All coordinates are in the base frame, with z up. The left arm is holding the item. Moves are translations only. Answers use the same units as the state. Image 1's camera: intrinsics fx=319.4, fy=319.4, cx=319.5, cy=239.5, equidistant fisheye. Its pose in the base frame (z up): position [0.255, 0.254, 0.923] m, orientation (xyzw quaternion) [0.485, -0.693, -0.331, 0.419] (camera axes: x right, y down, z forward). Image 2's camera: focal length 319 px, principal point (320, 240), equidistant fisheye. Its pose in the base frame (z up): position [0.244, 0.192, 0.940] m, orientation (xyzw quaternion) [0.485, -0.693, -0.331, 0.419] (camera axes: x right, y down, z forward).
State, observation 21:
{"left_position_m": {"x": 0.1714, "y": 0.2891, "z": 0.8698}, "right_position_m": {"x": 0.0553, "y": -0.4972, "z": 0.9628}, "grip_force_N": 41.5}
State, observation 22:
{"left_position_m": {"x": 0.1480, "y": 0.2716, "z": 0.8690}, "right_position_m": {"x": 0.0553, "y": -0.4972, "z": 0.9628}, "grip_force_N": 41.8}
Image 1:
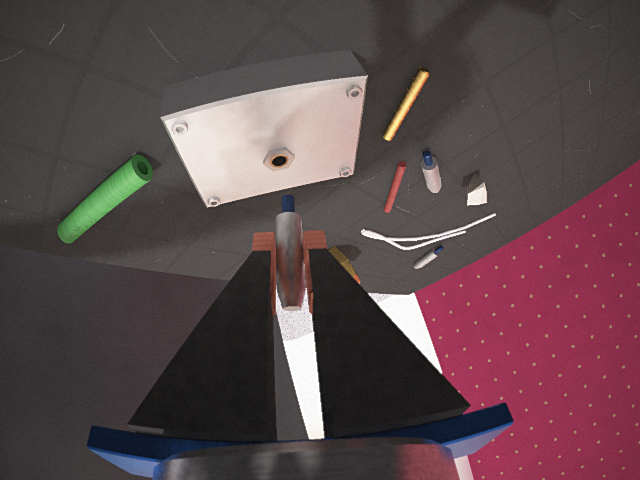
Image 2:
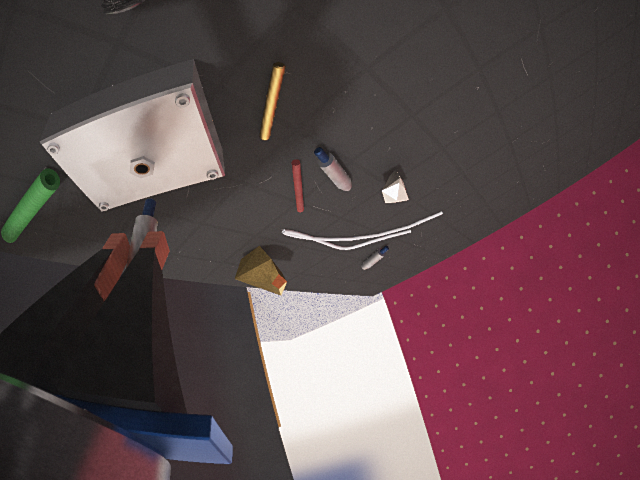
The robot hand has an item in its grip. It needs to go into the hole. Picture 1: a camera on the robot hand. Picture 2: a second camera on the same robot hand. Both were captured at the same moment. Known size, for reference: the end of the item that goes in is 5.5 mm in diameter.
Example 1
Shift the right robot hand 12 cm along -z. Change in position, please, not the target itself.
{"x": 0.0000, "y": 0.0000, "z": -0.1200}
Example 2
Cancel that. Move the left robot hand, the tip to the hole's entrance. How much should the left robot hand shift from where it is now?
{"x": 0.0108, "y": -0.0017, "z": -0.0110}
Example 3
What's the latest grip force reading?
41.8 N
